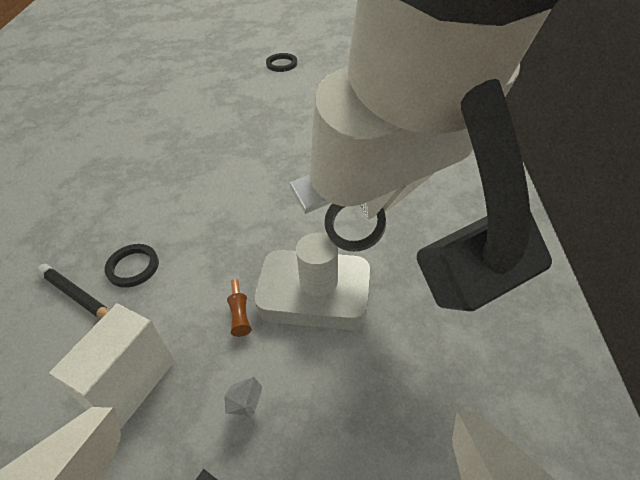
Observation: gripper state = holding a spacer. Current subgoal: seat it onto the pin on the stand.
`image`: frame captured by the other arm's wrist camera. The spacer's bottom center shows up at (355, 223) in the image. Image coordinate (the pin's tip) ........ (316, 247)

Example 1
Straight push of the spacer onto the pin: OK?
No. Swing the spacer's top 9° right and 19° to the far side, pivoting on its bottom. Move the spacer 24 mm left and 12 mm to the near side. Then push it straight on.
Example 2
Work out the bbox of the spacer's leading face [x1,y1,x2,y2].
[325, 197, 386, 251]
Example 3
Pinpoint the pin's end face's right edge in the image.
(337, 247)
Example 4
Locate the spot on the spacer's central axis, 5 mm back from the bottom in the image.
(354, 220)
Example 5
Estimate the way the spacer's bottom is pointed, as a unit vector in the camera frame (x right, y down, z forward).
[0.19, 0.39, 0.90]
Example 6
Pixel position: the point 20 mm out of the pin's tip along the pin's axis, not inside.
(315, 225)
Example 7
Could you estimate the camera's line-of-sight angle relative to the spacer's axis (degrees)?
26
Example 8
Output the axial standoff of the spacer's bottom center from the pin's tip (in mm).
8
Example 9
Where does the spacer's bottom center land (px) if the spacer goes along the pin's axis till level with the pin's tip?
(355, 232)
